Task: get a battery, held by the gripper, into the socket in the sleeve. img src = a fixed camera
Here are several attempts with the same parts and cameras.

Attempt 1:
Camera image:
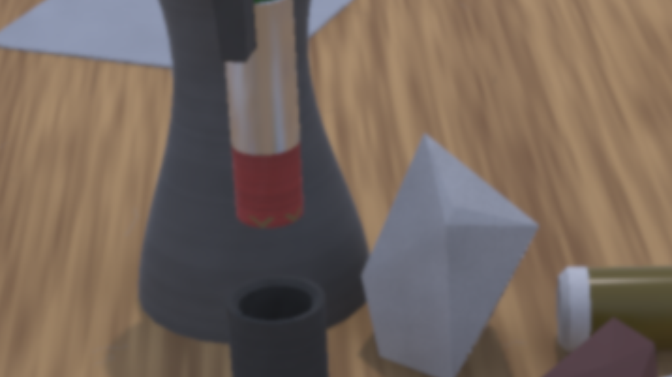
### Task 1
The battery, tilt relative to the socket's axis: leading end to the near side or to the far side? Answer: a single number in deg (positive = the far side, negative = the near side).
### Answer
0.0
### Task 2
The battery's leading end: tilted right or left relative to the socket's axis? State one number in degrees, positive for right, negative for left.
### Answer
0.0
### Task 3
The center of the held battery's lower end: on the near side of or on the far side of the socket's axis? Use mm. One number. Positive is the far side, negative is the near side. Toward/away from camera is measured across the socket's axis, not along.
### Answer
0.0
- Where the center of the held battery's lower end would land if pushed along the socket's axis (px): (275, 298)

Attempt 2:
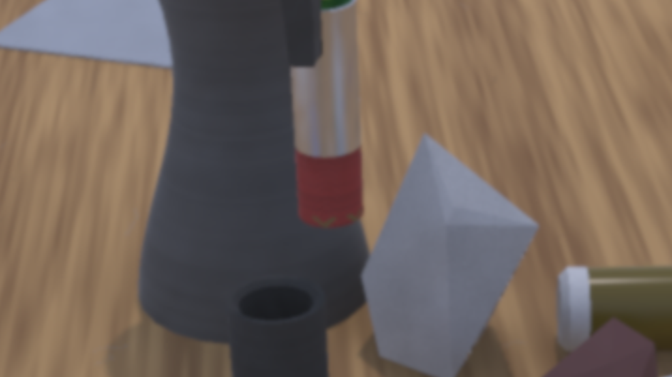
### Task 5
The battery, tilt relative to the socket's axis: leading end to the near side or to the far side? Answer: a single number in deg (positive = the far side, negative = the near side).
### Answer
0.0
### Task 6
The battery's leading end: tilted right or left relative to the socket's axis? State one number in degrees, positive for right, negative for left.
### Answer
0.0
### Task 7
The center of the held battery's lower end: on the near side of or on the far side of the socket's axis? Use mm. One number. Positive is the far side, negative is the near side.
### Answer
11.5
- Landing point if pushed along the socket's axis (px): (333, 270)

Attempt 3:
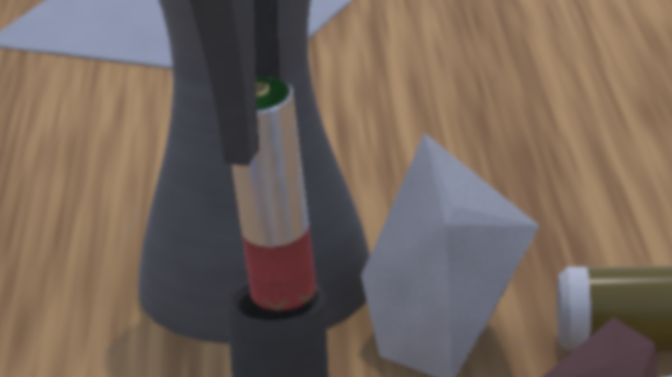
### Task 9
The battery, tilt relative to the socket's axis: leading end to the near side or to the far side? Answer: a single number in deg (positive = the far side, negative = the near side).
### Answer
7.1
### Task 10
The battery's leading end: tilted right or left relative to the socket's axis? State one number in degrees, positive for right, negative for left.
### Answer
3.4
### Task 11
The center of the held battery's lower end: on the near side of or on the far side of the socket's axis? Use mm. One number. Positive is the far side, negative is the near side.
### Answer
-0.5
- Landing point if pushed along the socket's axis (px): (284, 299)

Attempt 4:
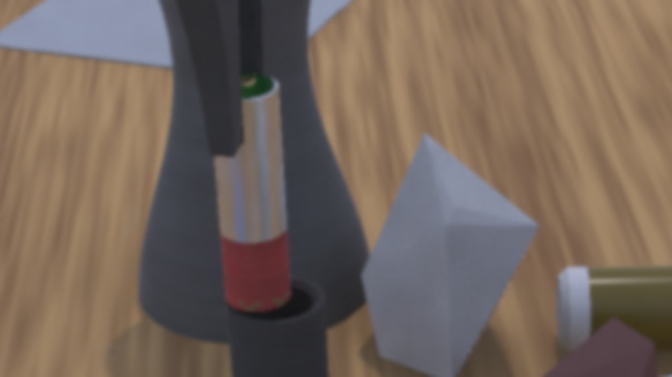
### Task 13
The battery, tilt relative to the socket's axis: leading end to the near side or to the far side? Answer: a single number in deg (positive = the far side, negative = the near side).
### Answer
0.0
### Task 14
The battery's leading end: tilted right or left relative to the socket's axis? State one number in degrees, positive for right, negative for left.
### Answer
0.0
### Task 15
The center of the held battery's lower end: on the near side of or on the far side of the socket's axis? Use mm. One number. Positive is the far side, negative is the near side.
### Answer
1.1
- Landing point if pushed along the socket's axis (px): (258, 297)

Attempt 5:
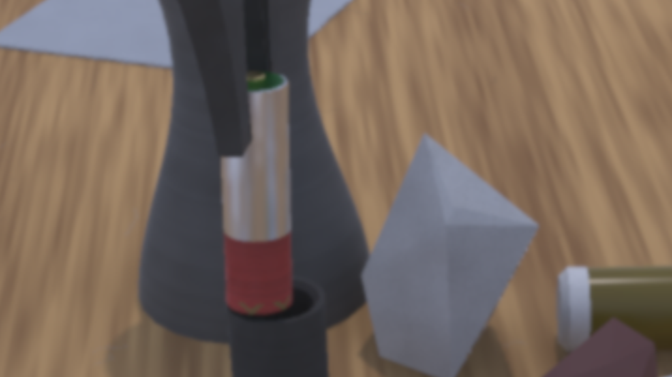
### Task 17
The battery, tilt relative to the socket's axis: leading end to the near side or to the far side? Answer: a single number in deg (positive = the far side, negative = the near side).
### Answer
-5.3
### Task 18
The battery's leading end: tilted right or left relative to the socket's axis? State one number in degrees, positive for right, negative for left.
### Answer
-2.0
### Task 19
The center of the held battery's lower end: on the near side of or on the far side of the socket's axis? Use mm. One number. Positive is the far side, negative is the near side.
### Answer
-3.2
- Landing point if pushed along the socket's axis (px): (259, 307)

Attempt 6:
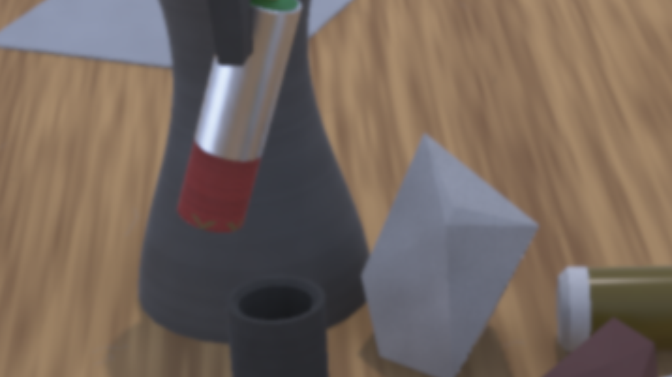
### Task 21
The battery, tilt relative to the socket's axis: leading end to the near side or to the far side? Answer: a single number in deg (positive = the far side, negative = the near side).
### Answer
0.8
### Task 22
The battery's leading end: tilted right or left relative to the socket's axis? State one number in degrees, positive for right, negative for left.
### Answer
-17.2
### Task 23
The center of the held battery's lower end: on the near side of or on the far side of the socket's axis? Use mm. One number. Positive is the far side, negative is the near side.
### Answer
-5.2
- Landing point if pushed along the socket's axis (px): (217, 314)

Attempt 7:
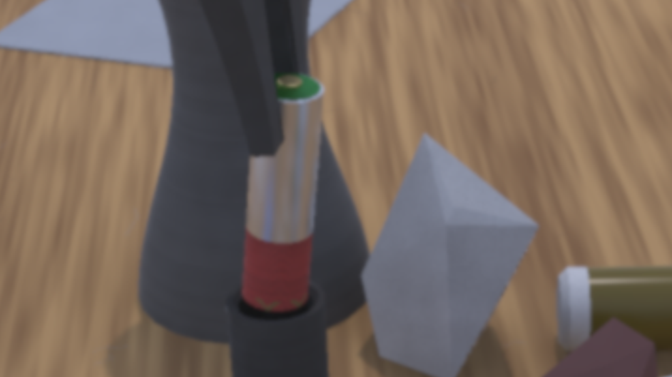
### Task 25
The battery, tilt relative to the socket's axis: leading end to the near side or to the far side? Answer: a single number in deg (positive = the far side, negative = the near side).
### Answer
1.7
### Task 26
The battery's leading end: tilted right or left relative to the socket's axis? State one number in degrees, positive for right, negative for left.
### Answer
-6.5
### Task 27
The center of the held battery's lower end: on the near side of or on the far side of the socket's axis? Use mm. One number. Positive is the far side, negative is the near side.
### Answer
-0.2
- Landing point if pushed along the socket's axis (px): (275, 299)

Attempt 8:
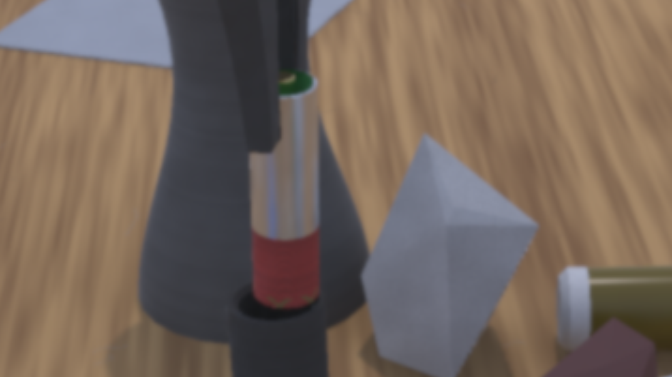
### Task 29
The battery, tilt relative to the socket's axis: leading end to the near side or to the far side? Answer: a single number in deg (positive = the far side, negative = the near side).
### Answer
1.5
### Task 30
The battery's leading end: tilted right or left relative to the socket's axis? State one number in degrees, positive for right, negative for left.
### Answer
-2.0
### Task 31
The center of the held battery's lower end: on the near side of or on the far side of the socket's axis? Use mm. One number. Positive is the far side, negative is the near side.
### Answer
-0.7
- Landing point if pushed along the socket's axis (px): (287, 299)
